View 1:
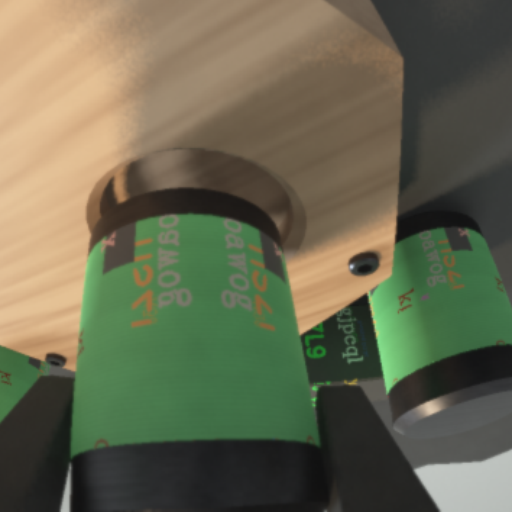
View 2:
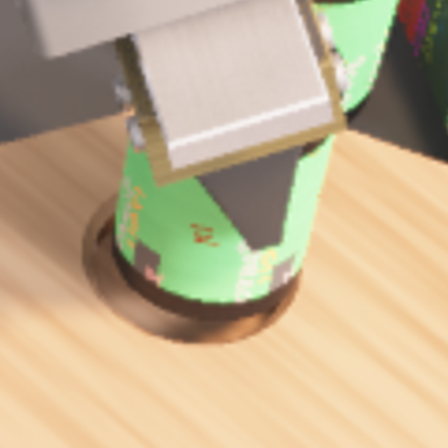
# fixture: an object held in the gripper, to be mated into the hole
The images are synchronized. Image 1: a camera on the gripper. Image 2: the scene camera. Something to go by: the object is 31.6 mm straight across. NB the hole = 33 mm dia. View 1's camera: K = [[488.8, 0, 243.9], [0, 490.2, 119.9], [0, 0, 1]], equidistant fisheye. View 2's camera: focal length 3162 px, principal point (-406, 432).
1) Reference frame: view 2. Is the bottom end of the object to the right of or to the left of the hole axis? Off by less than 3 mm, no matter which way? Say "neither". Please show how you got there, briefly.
Leading end at (204, 260), hole at (191, 258)
Gap along the axis ≈ 1.4 mm
Pushed straight in, it lands at (202, 266)
Its miss has a component of 13.1 px to the right
Scale that way ≈ 6.02 px/mm
Offset = 13.1 / 6.02 = 2.2 mm
Answer: neither
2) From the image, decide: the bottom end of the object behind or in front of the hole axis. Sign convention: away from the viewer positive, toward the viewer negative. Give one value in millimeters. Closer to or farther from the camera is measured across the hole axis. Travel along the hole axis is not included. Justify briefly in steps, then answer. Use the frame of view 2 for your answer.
View 2: leading end at (204, 260), hole at (191, 258)
View 1: leading end at (185, 243), hole at (195, 231)
Let g be the gap along the axis, d the offset away from view 2's camera, and s the offset to the right in view 2
s ≈ 2.2 mm
In view 2 it looks 0.1 mm out along the axis: 0.64 g + 0.77 d = 0.1
In view 1 it looks -1.6 mm across the axis (right is positive): 0.95 d - 0.31 s = -1.6
Solving: g = 1.3 mm, d = -1.0 mm
Answer: -1.0
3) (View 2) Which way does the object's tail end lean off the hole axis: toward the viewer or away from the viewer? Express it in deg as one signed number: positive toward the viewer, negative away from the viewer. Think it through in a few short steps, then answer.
If it were straight, the object would be seen about 40° from end-on
It's seen about 45° from end-on
Its tail end leans 45 - 40 = 5° away from the viewer, so its leading end points toward the viewer
Answer: -5
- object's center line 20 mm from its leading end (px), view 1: (189, 353)
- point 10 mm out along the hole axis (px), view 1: (192, 281)
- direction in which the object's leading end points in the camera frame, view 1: [-0.10, -0.63, 0.77]
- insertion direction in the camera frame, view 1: [-0.02, -0.62, 0.79]
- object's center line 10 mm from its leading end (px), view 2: (213, 219)
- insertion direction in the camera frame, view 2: [0.01, 0.58, 0.81]
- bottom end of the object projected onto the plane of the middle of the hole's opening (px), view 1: (185, 237)
